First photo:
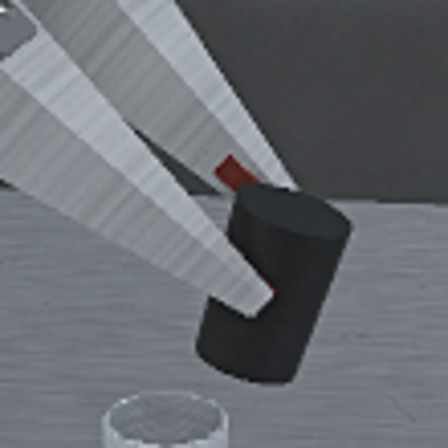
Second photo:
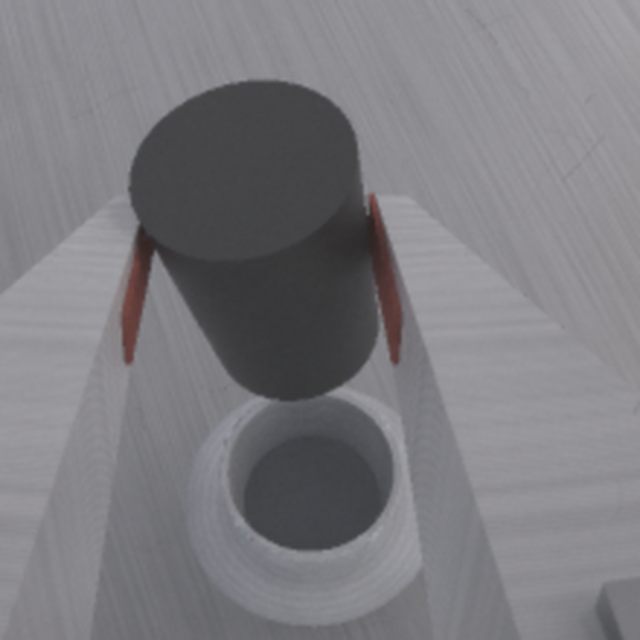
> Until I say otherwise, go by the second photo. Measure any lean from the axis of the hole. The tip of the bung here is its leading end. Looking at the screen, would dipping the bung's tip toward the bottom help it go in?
No

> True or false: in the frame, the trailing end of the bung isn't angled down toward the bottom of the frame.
True

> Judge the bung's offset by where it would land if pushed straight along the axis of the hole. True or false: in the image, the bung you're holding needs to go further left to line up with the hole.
False

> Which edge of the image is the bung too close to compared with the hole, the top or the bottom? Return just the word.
top

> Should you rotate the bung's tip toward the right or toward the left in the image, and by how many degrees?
Toward the left, 8°

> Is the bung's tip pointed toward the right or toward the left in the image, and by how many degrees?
Toward the right, 8°
